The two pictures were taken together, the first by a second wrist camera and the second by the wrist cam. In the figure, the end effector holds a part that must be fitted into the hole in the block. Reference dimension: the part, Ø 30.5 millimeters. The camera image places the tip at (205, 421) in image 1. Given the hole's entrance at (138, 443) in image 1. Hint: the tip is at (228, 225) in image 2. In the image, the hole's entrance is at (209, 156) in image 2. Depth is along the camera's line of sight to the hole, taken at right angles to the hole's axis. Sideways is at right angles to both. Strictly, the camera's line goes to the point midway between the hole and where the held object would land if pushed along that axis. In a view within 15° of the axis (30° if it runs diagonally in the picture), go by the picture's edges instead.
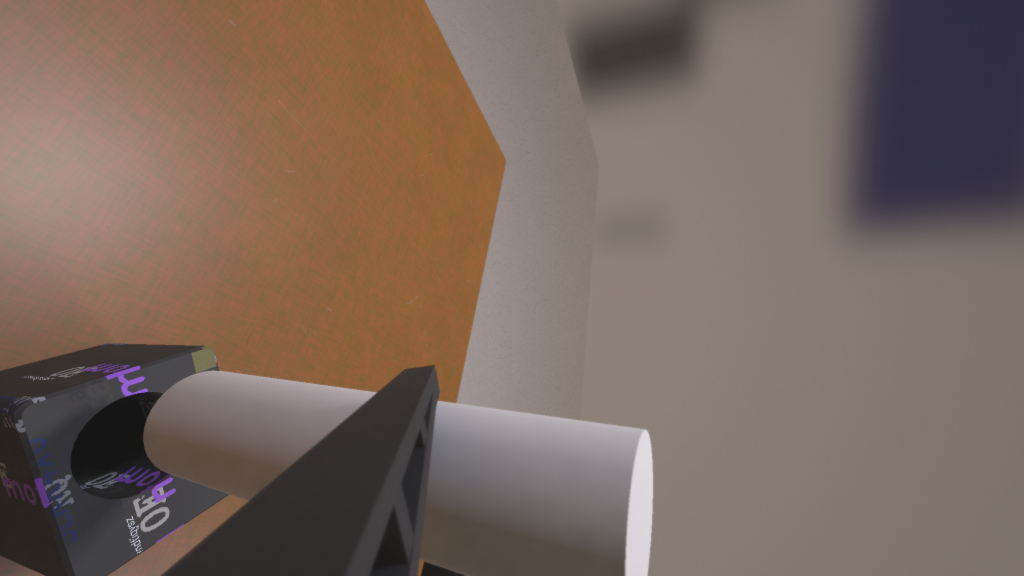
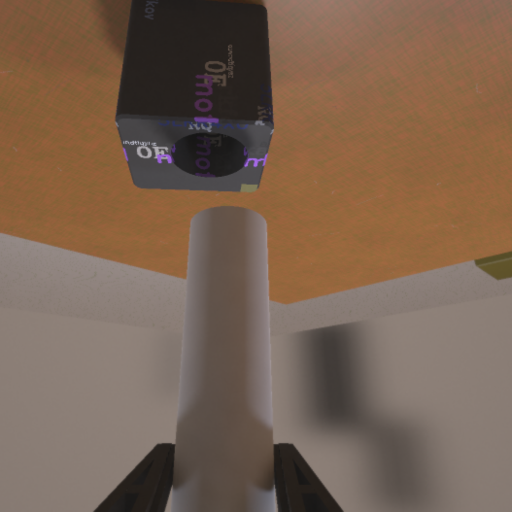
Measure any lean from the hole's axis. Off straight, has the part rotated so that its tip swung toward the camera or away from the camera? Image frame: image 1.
Away from the camera
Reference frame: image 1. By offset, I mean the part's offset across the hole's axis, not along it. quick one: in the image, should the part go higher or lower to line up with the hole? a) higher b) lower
b
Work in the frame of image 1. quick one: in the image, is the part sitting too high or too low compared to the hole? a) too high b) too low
a
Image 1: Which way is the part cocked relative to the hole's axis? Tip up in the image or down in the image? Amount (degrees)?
3 degrees up
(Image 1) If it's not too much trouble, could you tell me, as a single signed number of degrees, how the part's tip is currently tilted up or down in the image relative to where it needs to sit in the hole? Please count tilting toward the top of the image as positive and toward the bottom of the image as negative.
+3°
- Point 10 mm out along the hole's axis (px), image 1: (157, 446)
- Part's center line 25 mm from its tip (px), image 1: (258, 433)
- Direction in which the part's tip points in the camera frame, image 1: [-0.90, 0.00, 0.43]
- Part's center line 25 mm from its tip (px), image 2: (227, 284)
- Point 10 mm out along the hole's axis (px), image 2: (209, 177)
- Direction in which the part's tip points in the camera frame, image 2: [0.00, -0.89, 0.46]
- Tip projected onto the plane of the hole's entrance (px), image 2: (228, 163)
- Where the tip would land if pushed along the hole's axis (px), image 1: (146, 414)
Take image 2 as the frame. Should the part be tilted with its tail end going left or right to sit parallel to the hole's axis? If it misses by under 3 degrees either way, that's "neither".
neither
